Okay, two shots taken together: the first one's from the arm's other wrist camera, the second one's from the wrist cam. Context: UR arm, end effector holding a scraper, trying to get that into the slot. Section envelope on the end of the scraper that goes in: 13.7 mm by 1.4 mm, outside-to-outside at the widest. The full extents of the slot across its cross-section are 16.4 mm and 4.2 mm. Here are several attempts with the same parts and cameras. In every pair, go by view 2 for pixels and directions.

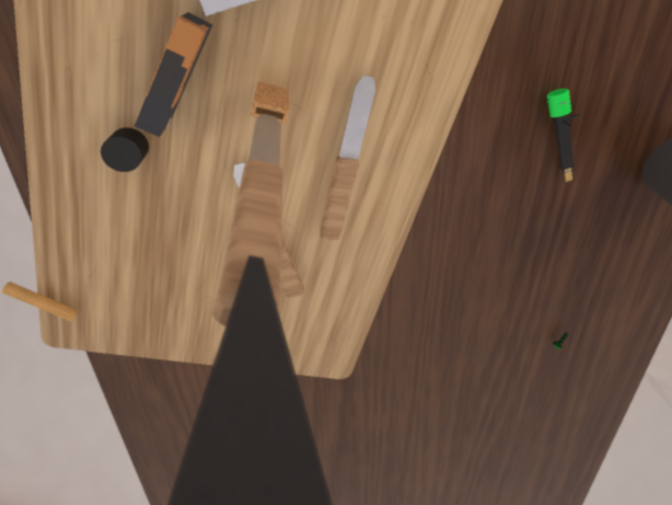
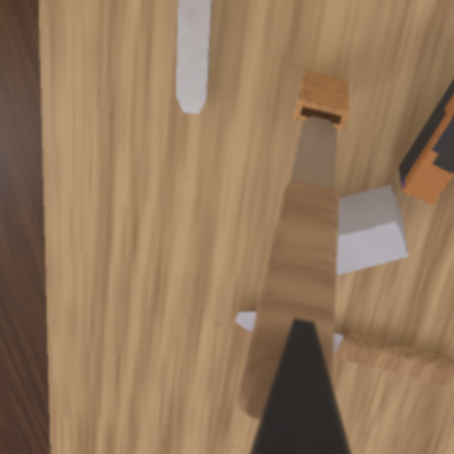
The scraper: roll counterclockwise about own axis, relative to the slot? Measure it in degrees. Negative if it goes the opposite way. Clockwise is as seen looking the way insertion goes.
0
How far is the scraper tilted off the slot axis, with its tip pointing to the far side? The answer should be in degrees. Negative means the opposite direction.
0
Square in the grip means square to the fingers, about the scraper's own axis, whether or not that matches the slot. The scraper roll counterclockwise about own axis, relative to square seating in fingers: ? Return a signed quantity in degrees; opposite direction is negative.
0
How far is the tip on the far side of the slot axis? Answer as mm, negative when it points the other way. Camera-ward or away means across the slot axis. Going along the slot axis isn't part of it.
0.0
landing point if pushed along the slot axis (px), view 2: [321, 115]

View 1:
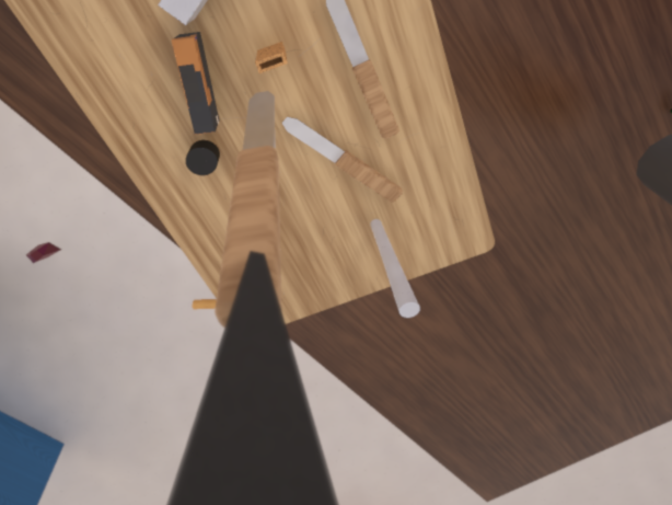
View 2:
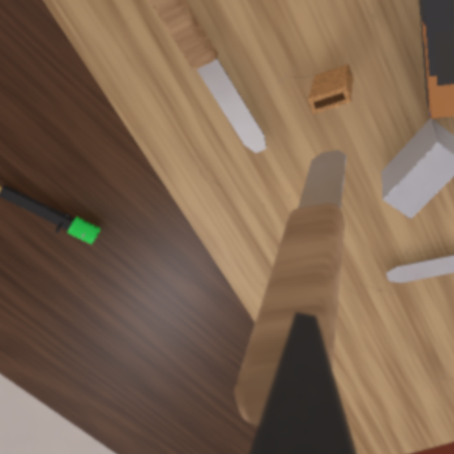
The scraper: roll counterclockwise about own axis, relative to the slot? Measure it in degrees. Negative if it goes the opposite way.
-9
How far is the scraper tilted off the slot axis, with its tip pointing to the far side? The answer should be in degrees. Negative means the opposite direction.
7
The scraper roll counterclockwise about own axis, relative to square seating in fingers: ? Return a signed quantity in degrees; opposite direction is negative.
26
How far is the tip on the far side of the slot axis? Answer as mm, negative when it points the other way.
-2.1
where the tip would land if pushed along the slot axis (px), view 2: [338, 98]

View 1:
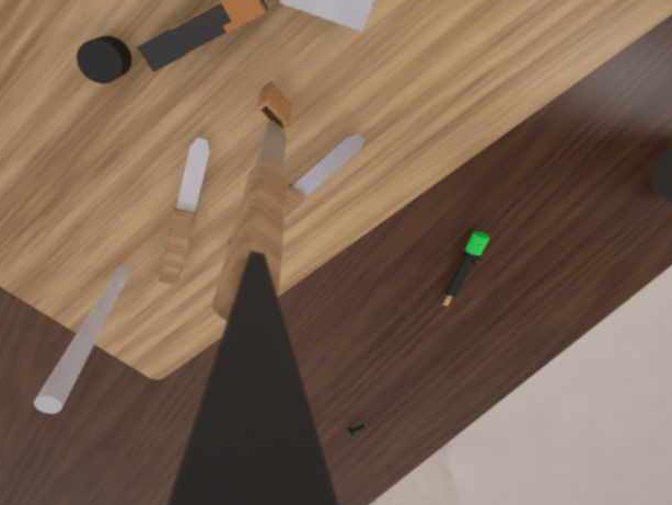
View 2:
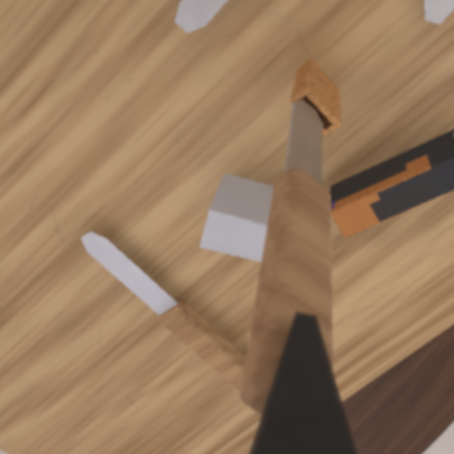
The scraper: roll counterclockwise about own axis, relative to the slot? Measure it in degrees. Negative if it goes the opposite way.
7
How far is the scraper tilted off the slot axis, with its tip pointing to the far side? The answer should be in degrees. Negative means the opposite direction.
-1
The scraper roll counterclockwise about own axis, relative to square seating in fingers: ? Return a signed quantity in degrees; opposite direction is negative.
-28
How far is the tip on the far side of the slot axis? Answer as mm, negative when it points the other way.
-3.3
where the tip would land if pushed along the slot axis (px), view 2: [308, 104]

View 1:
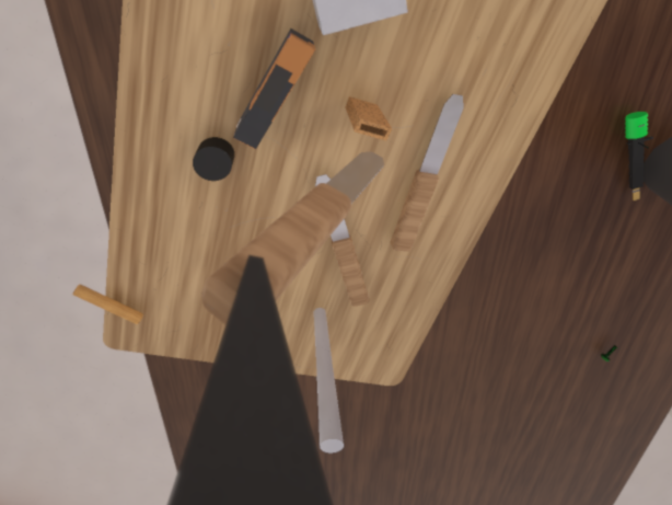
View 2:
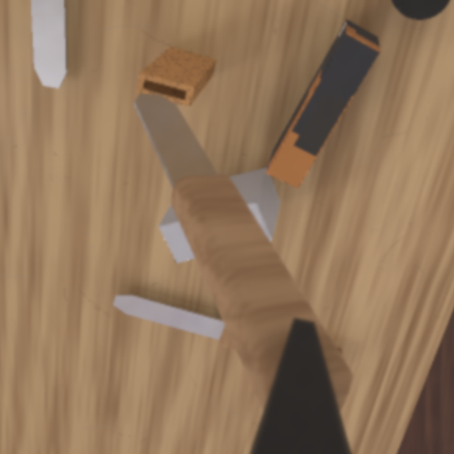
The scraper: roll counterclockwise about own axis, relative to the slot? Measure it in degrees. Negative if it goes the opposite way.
0
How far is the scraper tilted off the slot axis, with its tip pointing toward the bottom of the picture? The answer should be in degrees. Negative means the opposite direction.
-8
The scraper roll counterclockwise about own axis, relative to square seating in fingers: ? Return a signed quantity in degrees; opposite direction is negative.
-2
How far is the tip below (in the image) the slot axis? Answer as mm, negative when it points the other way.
-5.4
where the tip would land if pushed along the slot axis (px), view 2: [168, 76]

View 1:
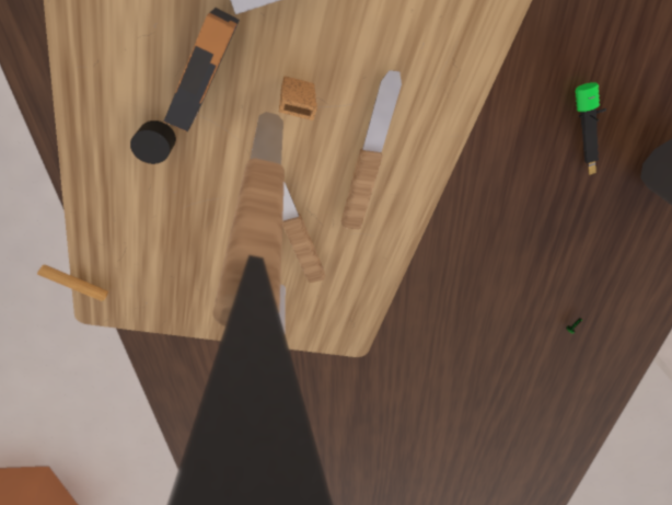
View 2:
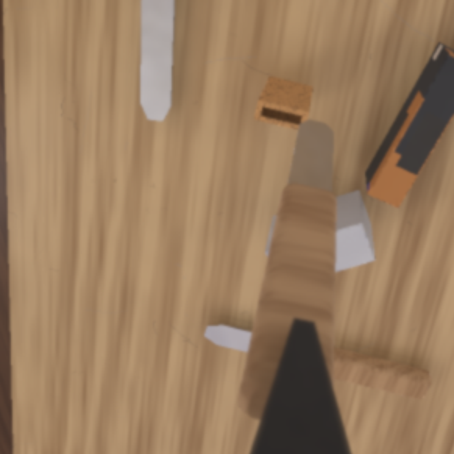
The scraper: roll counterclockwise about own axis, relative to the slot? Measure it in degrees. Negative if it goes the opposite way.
0
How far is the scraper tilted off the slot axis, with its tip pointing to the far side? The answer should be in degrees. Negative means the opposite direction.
-3
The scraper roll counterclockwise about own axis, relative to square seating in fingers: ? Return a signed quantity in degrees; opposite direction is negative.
0
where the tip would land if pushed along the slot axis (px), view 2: [317, 117]
